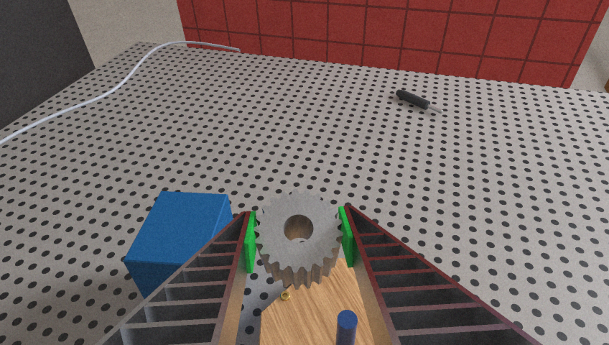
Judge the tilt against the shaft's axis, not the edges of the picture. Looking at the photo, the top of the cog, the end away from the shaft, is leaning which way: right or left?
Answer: right

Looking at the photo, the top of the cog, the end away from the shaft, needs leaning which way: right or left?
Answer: left

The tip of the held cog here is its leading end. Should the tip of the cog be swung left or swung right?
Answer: It should be swung right.

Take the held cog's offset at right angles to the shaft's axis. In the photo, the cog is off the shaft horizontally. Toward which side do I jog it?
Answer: The right side

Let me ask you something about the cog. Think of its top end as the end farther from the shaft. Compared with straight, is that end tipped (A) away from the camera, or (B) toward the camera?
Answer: B

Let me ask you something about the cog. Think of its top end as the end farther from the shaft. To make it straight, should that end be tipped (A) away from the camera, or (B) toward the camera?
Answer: A

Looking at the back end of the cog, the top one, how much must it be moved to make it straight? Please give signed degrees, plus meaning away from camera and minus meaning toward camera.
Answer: +18.2°
